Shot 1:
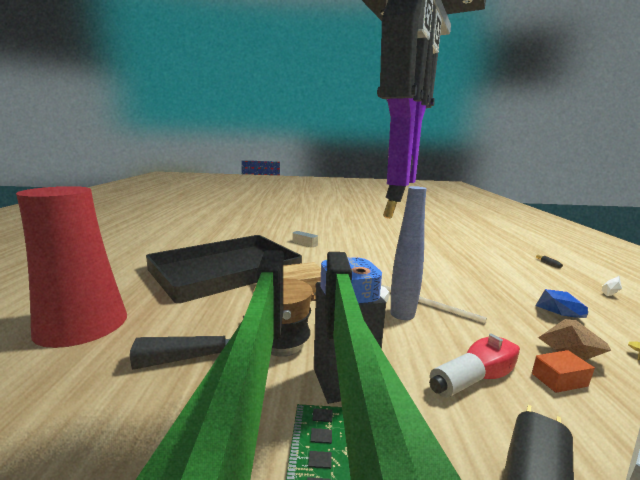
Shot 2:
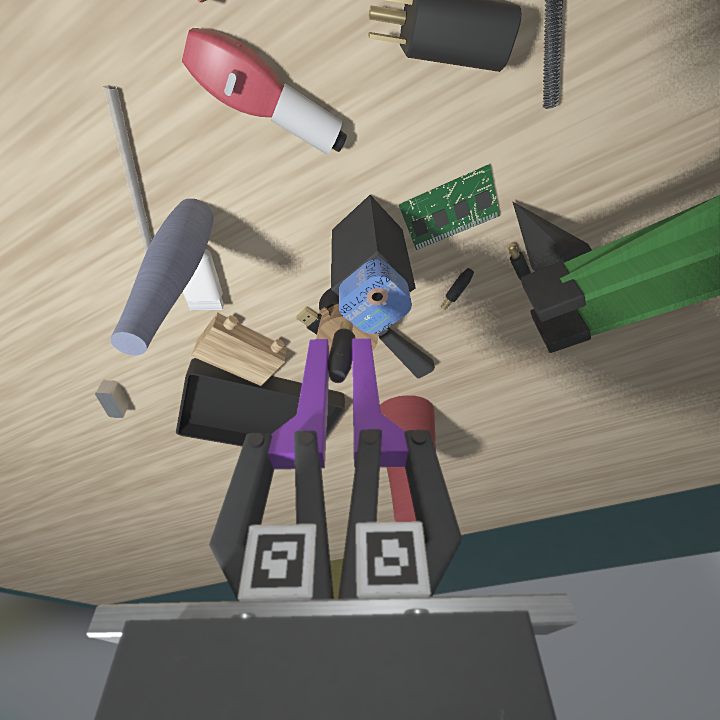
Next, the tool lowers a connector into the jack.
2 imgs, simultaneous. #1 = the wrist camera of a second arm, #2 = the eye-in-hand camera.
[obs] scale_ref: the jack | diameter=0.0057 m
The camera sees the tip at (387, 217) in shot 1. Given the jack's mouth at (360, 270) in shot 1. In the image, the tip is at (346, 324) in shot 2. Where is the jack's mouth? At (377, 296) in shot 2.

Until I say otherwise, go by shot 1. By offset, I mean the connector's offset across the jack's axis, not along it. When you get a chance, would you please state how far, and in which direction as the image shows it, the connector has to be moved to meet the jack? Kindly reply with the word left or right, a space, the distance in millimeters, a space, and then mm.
left 12.5 mm
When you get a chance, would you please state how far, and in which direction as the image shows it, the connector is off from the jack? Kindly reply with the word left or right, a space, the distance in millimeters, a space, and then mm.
right 12.5 mm
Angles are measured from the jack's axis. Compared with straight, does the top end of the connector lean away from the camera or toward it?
away
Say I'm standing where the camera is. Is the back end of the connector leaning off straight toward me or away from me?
Away
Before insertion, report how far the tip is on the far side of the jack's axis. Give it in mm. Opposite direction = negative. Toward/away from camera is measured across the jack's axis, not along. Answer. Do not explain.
+12.6
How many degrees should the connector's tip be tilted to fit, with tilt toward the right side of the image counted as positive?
12°
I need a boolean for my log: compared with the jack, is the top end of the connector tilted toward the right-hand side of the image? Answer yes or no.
yes
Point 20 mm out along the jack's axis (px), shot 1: (363, 237)
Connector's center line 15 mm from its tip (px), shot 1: (395, 192)
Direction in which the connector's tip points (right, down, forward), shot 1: [-0.25, 0.92, 0.29]
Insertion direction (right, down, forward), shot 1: [-0.03, 0.95, 0.30]
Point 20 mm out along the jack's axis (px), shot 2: (380, 322)
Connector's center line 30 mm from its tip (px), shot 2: (339, 364)
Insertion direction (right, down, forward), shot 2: [-0.04, -0.73, 0.68]
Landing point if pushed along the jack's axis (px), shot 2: (346, 284)
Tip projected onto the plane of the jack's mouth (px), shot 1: (382, 264)
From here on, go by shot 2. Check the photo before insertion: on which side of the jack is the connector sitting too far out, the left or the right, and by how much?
The left, 15.3 mm
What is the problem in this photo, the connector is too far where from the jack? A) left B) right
A
